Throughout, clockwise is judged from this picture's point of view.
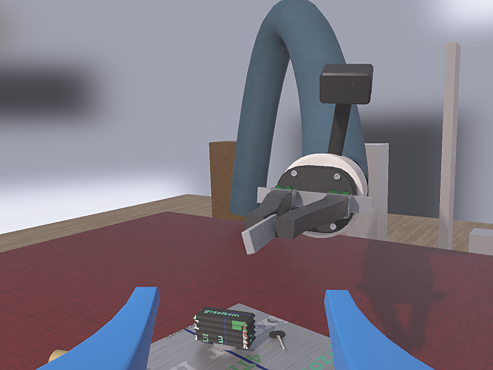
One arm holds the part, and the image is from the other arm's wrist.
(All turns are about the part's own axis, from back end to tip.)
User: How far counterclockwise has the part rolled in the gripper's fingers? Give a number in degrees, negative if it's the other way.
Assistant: 19
